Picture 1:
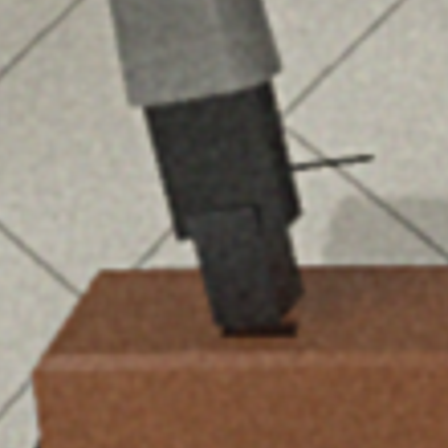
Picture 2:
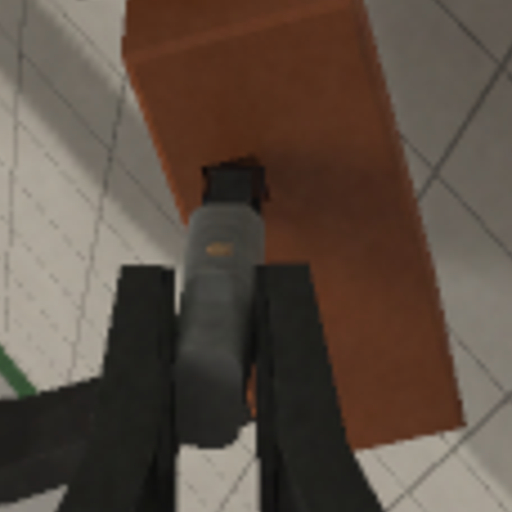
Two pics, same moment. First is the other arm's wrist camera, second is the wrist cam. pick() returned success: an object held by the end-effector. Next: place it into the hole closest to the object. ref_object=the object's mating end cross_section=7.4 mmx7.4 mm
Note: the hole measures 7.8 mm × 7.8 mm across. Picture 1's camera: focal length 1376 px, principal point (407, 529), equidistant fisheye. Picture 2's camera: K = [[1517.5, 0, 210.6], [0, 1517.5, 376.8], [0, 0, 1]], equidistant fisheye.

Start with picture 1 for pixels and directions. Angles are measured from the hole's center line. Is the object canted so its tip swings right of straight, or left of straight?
Right
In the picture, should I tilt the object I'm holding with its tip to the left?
Yes
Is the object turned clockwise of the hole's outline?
Yes.
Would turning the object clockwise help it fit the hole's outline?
No.
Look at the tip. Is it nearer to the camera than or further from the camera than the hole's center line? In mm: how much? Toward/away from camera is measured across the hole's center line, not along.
0.0 mm
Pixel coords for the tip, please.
(260, 312)
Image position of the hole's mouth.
(261, 325)
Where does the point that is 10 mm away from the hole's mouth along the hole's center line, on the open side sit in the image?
(257, 232)
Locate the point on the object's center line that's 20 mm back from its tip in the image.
(215, 127)
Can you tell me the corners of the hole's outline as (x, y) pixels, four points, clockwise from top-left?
(228, 313), (301, 312), (296, 337), (219, 338)
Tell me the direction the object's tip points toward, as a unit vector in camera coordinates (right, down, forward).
[0.19, 0.86, 0.47]
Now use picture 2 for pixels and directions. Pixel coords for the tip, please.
(236, 189)
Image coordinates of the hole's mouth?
(236, 184)
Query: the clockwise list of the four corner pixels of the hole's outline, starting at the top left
(200, 167), (256, 153), (271, 201), (216, 214)
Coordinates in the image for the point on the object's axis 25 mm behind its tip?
(225, 266)
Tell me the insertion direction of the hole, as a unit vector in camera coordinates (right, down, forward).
[0.00, -0.63, 0.78]
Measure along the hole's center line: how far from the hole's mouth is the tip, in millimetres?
1.4 mm
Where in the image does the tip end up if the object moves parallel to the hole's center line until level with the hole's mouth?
(236, 184)
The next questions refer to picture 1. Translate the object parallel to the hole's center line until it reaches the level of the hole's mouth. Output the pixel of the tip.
(261, 325)
